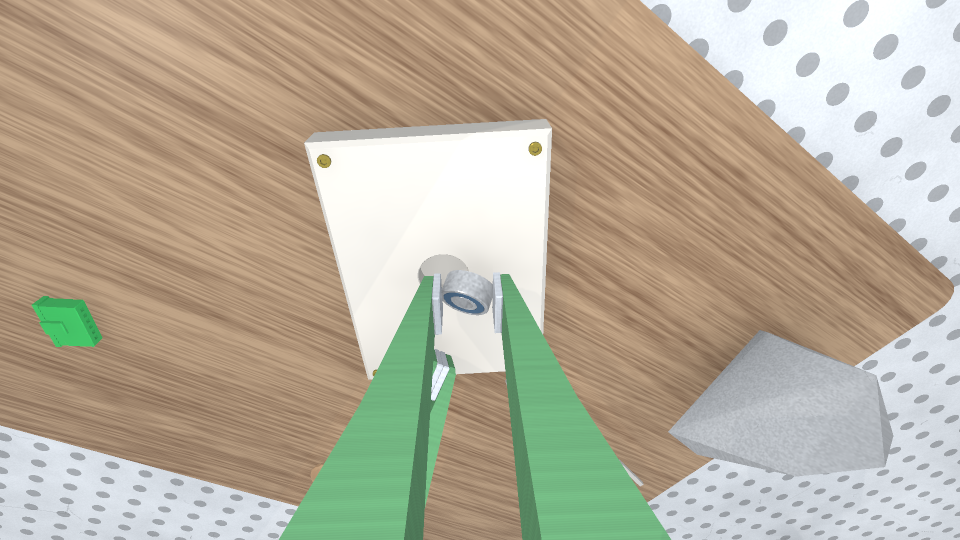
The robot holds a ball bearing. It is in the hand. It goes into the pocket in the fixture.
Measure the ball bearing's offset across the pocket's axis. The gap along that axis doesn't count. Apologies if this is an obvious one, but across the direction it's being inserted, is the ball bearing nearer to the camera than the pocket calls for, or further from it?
nearer
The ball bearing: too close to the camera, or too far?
Too close
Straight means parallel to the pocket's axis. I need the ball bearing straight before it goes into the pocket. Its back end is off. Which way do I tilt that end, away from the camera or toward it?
Toward the camera.
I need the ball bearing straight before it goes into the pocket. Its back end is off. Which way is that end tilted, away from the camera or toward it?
Away from the camera.
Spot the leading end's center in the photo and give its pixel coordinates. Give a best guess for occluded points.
(470, 283)
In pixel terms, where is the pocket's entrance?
(443, 276)
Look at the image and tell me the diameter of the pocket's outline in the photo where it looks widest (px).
51 px
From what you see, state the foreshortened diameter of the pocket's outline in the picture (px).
42 px
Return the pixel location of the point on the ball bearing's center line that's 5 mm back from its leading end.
(466, 295)
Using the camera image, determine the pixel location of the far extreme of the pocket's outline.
(443, 296)
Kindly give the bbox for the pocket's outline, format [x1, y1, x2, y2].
[418, 255, 468, 296]
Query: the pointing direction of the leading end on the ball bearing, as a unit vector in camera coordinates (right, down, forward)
[0.30, -0.84, 0.46]
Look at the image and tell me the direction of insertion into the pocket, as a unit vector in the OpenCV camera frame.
[-0.04, -0.55, 0.84]
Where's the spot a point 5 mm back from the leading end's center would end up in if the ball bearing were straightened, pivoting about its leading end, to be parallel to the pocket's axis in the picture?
(471, 291)
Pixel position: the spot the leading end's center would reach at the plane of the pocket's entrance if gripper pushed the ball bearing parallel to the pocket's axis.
(470, 272)
